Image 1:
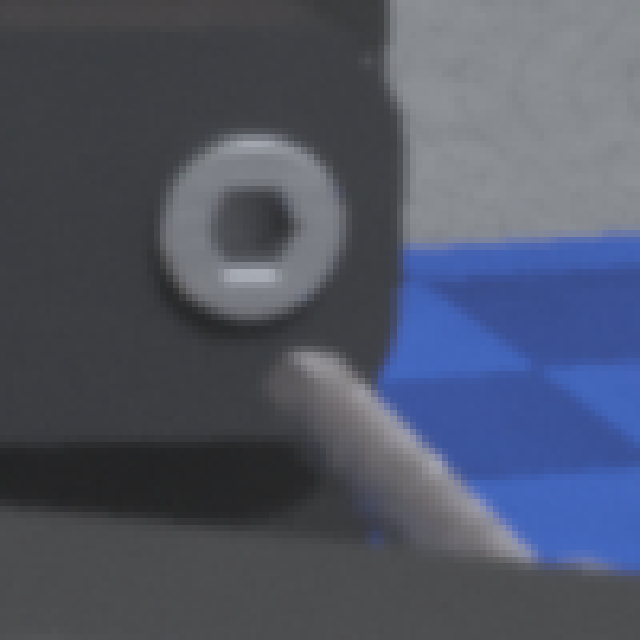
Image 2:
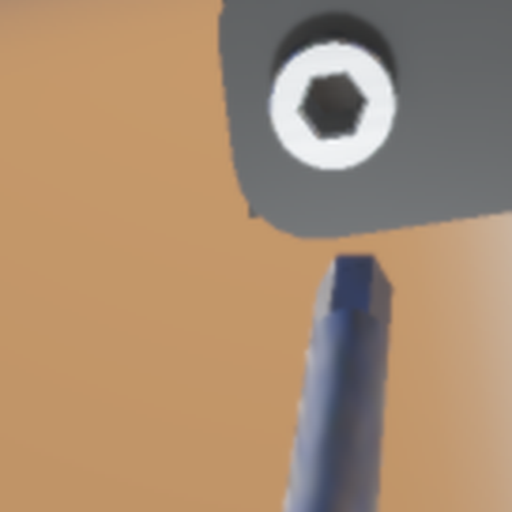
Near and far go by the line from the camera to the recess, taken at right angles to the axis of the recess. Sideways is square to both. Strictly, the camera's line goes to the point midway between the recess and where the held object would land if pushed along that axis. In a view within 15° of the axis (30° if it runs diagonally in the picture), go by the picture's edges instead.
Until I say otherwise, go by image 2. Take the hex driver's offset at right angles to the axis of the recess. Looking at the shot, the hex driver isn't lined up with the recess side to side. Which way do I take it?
Left

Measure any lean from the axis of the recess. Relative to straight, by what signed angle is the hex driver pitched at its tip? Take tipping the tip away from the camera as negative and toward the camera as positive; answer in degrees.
+4.5°

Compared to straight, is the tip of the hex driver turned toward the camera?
Yes

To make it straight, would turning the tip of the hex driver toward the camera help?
No

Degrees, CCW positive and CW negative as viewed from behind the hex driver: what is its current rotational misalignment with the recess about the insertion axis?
-7.7°
